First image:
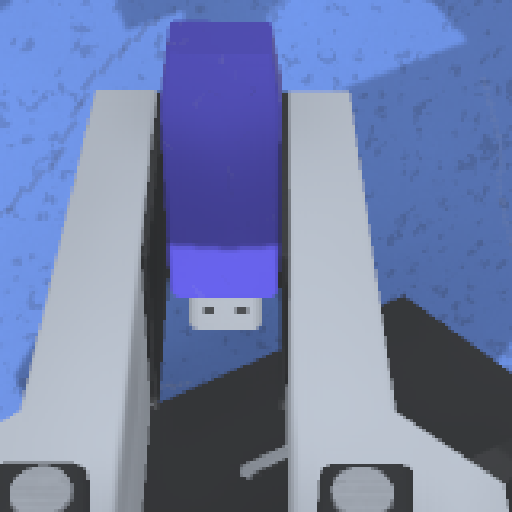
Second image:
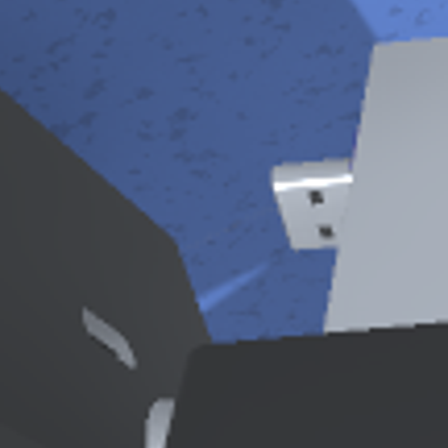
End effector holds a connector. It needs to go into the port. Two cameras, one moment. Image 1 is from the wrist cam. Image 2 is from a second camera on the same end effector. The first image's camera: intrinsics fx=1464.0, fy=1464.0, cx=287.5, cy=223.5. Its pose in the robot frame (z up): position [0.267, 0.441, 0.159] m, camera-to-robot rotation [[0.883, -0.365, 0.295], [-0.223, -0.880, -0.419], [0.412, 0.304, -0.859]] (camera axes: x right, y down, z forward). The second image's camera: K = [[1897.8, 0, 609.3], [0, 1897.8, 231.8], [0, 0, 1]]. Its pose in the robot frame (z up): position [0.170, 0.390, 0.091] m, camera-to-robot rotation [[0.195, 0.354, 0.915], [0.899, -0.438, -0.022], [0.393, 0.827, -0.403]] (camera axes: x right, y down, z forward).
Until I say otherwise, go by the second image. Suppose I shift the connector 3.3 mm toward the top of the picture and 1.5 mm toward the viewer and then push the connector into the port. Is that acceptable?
Not yet. That move goes the wrong way. Swing the connector's back end 20.1° toward the top of the picture and 4.8° away from the viewer, pivoting on its tip. Turn it 26.3° anticlockwise, as seen from its back end. Shift the connector 3.3 mm toward the bottom of the picture and 1.5 mm toward the viewer. Then slide it straight in.
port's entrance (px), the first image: (275, 458)
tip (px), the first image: (226, 323)
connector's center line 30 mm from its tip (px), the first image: (221, 110)
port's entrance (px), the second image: (109, 339)
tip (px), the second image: (282, 208)
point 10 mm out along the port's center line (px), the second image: (219, 285)
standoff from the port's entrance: 17.1 mm
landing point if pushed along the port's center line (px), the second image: (95, 300)
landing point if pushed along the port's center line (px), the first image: (260, 446)
